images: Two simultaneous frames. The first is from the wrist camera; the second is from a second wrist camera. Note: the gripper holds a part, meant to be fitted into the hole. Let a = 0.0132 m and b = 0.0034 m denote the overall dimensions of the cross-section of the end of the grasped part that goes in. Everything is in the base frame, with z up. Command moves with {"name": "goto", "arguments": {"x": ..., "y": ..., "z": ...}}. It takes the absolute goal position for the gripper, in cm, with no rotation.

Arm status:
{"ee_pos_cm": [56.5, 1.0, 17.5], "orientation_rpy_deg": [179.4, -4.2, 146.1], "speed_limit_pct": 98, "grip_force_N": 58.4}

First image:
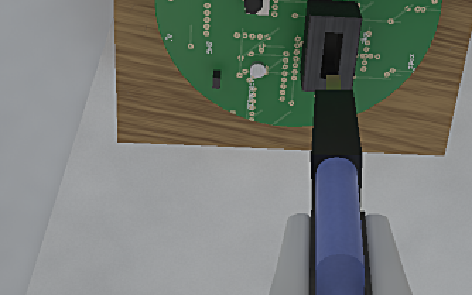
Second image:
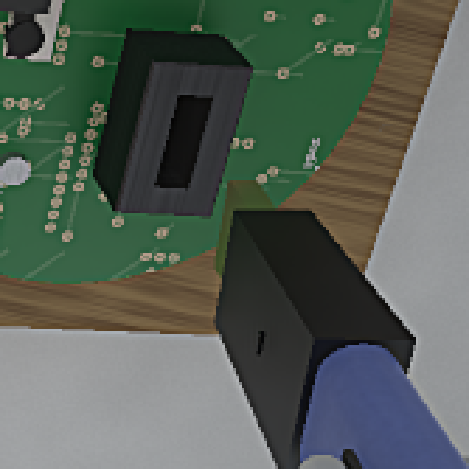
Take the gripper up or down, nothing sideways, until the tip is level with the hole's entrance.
{"name": "goto", "arguments": {"x": 56.5, "y": 1.0, "z": 15.1}}

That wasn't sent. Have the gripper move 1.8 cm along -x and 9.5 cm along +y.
{"name": "goto", "arguments": {"x": 54.7, "y": 10.5, "z": 17.5}}
